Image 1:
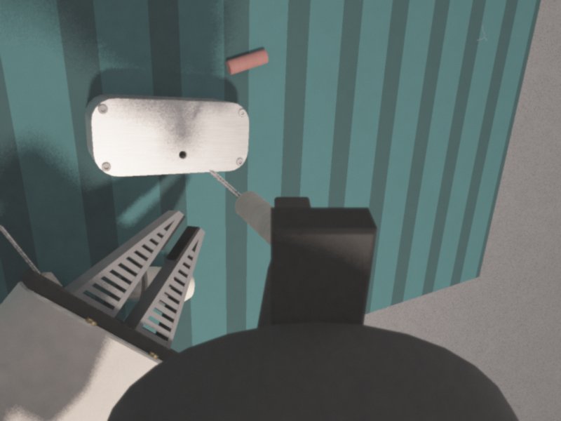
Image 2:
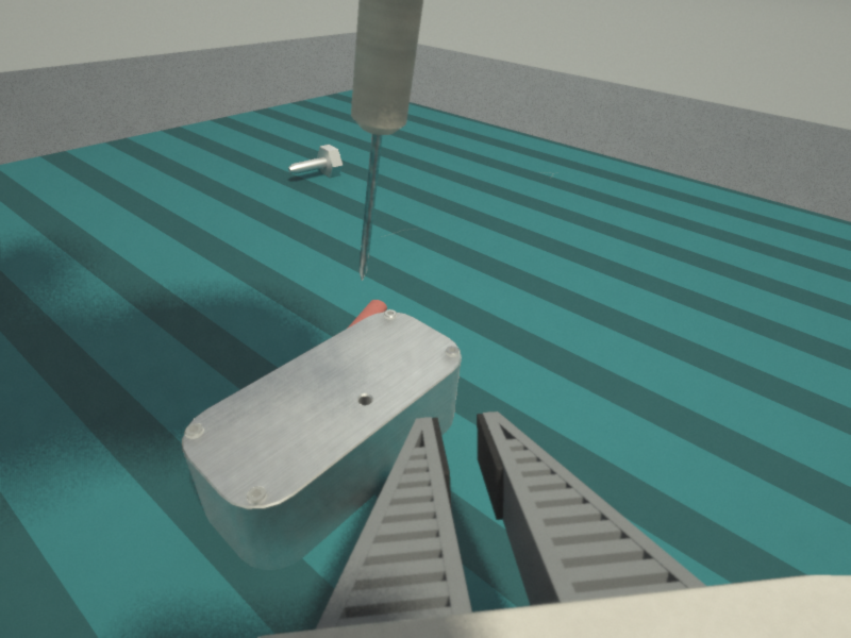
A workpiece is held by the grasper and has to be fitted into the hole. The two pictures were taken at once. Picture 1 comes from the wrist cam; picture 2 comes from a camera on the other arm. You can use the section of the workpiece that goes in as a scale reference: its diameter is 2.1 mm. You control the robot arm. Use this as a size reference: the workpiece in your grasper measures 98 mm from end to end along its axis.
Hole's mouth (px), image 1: (182, 155)
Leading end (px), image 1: (209, 170)
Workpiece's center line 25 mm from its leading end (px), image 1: (232, 190)
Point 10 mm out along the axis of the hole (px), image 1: (188, 158)
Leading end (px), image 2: (361, 280)
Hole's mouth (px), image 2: (365, 399)
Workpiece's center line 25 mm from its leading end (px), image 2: (372, 183)
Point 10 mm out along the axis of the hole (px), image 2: (364, 373)
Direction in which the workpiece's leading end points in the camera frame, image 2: [-0.16, 0.75, 0.64]
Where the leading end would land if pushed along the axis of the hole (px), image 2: (364, 397)
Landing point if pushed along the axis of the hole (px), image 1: (183, 153)
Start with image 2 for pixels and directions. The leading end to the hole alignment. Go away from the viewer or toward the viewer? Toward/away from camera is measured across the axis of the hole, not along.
Toward
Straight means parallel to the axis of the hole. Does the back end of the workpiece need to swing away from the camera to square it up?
Yes
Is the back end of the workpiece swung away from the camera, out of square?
No
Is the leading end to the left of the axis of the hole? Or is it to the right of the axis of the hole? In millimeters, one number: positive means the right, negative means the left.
0
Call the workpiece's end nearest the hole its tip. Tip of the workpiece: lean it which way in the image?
Right
